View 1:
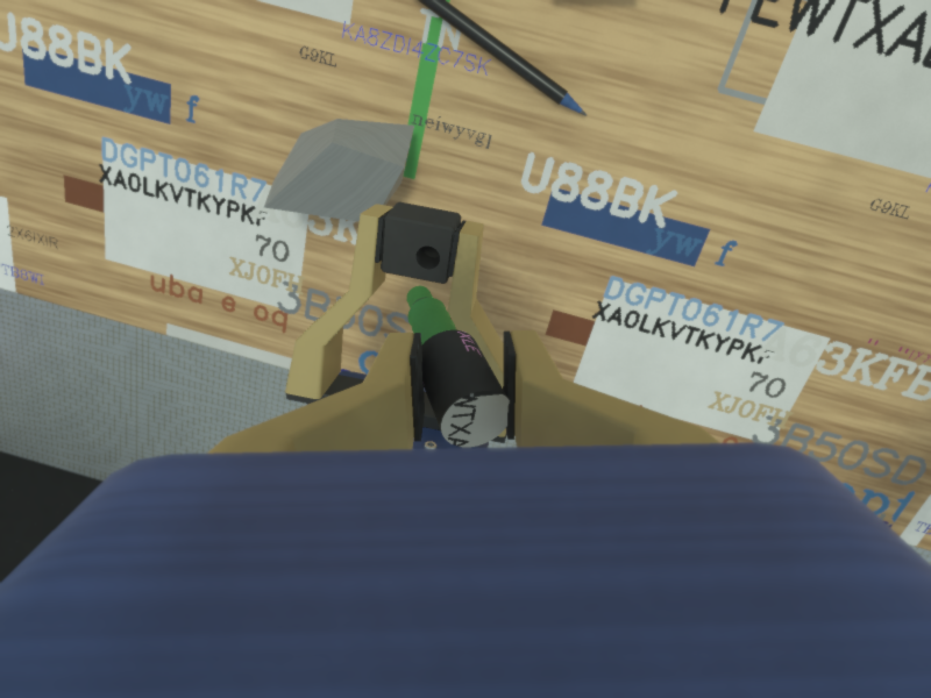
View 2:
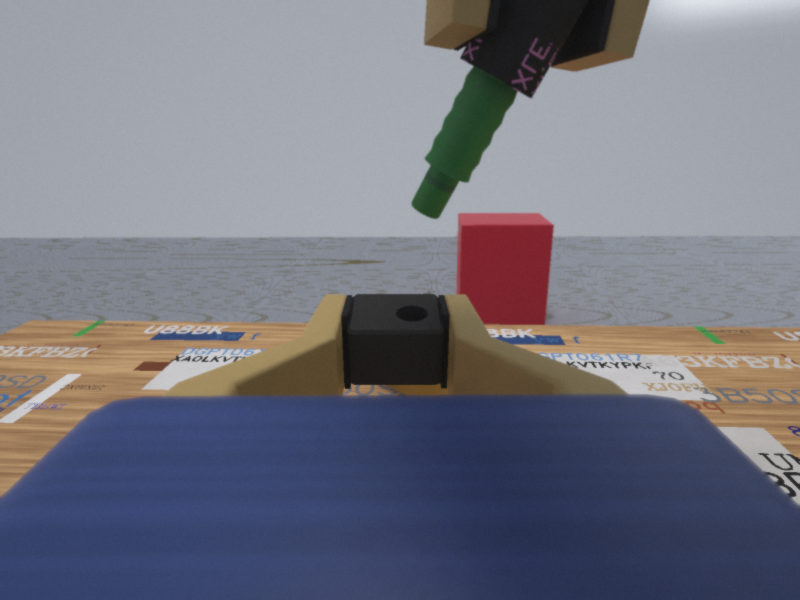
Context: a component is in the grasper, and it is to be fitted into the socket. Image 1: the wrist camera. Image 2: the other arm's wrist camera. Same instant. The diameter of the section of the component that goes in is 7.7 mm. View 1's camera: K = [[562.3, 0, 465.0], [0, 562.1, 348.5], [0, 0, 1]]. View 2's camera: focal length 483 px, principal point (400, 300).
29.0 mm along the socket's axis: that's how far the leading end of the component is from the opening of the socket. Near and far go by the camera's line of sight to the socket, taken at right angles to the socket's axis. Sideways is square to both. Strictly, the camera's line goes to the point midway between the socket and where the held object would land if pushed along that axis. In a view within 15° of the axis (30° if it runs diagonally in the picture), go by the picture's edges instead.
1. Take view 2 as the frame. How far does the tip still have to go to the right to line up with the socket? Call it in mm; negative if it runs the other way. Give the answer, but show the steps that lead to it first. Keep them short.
Tip at (424, 210), socket at (411, 313)
Gap along the axis ≈ 29.0 mm
Pushed straight in, it lands at (422, 314)
Its miss has a component of 10.2 px to the right
Scale that way ≈ 3.69 px/mm
Offset = 10.2 / 3.69 = 2.8 mm
Answer: -2.8
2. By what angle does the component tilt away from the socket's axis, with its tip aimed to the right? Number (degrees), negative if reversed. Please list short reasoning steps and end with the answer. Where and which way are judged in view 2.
Tip at (424, 210)
30 mm back along its center line: (489, 90)
If it were straight, that would be at (428, 74)
The difference has a component of 61.8 px to the right
At about 4.69 px/mm, that's 61.8 / 4.69 = 13.2 mm
Its back end leans asin(13.2 / 30) = 26° that way, so its tip points to the left
Answer: -26
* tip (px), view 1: (418, 296)
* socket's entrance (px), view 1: (428, 257)
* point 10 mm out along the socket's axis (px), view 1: (422, 268)
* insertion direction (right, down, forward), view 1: [0.14, -0.52, 0.85]
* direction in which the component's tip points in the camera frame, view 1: [-0.30, -0.57, 0.76]
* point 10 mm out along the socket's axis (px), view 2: (412, 280)
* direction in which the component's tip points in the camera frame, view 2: [-0.44, 0.78, 0.45]
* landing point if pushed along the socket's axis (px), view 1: (435, 260)
